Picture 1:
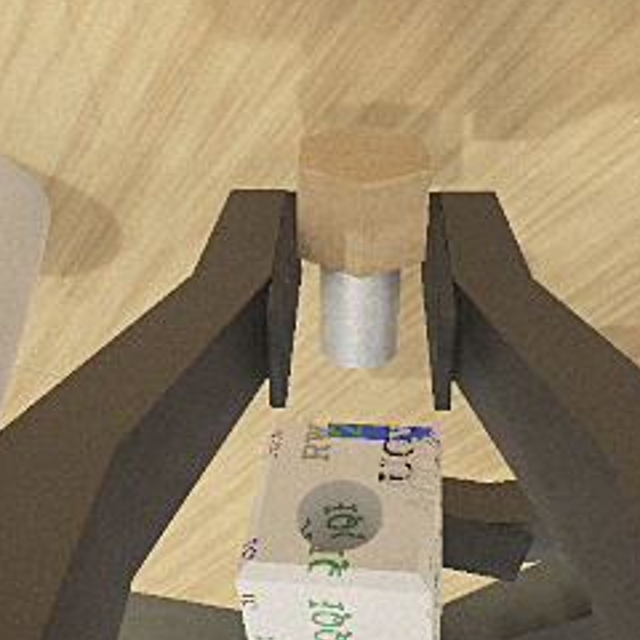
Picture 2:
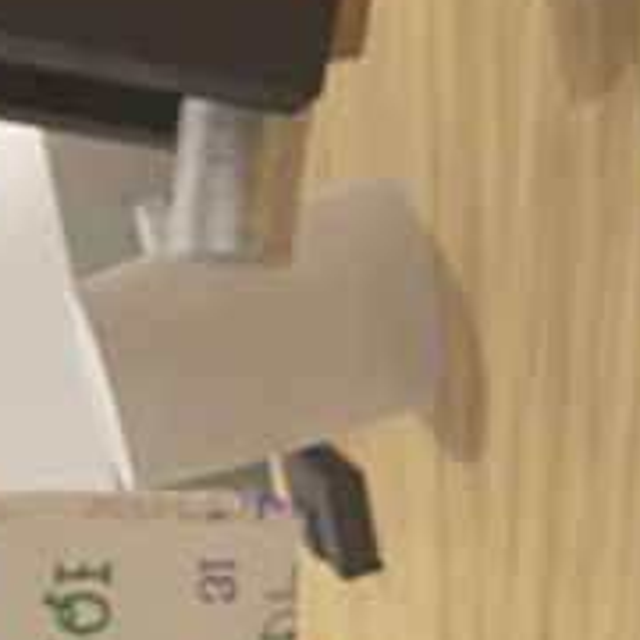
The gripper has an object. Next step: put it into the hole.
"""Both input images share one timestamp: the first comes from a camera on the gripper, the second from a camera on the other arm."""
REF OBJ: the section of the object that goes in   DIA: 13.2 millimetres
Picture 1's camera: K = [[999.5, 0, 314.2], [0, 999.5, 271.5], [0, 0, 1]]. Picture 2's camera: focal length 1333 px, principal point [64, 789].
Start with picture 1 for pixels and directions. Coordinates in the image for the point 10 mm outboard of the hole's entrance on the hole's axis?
[335, 475]

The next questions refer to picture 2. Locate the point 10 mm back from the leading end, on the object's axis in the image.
[240, 163]

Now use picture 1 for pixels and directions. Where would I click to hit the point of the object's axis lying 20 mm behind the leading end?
[361, 247]

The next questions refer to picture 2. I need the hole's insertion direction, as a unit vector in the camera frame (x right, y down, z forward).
[0.01, 0.97, 0.25]

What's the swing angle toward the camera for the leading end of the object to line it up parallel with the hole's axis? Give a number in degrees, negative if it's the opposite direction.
+4

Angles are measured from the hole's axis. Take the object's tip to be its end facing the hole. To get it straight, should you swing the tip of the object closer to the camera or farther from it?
closer

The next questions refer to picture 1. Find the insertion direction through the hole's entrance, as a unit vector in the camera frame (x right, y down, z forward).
[0.08, 0.79, 0.61]

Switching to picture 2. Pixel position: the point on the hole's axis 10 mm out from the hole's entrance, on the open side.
[75, 401]

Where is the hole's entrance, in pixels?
[76, 494]

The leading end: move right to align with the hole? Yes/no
no

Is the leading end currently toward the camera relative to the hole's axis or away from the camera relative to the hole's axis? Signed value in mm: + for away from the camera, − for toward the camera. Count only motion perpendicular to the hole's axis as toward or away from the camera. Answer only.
-2.5

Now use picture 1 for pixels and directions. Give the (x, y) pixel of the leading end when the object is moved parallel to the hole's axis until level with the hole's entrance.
[365, 444]

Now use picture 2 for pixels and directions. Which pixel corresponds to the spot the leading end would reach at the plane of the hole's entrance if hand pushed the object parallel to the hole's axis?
[222, 494]

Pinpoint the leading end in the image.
[227, 266]

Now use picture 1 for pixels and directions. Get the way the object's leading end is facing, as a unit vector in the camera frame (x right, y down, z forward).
[0.00, 0.85, 0.53]

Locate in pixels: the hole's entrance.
[339, 514]

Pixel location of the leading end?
[358, 349]

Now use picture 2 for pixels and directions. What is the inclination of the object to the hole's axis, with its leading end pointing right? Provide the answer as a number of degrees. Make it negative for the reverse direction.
-6

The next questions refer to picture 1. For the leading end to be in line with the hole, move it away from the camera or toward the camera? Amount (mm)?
15.4 mm toward

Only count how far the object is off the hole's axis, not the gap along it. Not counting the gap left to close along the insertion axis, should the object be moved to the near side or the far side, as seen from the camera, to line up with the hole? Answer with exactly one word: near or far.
near
